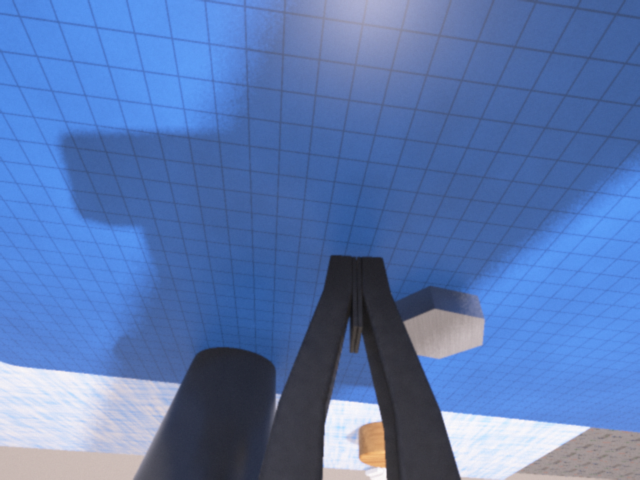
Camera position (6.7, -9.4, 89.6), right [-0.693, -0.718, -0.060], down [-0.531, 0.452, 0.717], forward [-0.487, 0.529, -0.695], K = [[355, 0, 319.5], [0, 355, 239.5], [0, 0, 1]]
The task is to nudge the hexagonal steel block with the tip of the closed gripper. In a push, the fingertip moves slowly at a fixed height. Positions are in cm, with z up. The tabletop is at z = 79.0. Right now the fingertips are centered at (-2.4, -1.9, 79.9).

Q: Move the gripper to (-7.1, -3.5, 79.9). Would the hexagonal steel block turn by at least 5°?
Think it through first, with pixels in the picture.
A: The push goes from (355, 270) to (446, 305).
In the picture, it goes mostly right.
The center of mass is at (435, 324).
The push's line passes above the center of mass.
Pushing right, above the center of mass, turns it clockwise.
Answer: Yes.
